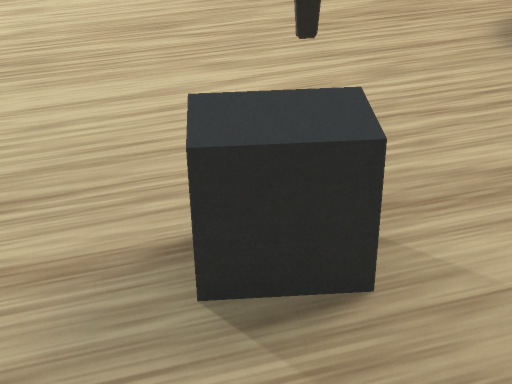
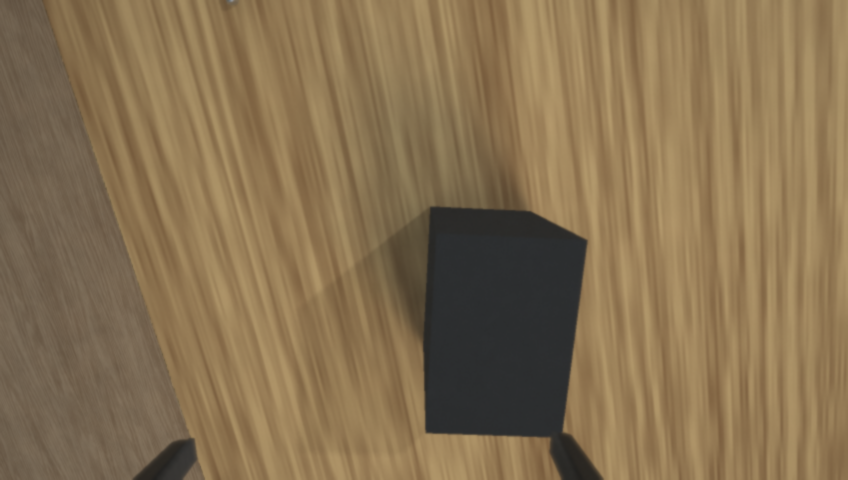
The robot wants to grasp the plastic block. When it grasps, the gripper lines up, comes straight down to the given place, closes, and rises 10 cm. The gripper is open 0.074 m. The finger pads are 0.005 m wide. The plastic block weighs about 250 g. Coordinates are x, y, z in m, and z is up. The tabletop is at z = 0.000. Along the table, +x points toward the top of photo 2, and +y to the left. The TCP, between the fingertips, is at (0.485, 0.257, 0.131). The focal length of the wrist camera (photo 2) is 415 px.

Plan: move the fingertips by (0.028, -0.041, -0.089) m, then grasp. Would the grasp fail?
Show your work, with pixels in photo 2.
Open fingertips: (404, 234) and (585, 232)
Their height above the table: 0.042 m
Way in: clear.
The fingers overlap it by 0.031 m from their tips.
Width at the pads: 0.050 m
Once gripped, the pads press on it head-on.
Weight: about 250 g
Center of mass: (486, 304), 0.033 m horizontally from the middle of where it's gripped
The pads can hold that.
Answer: No
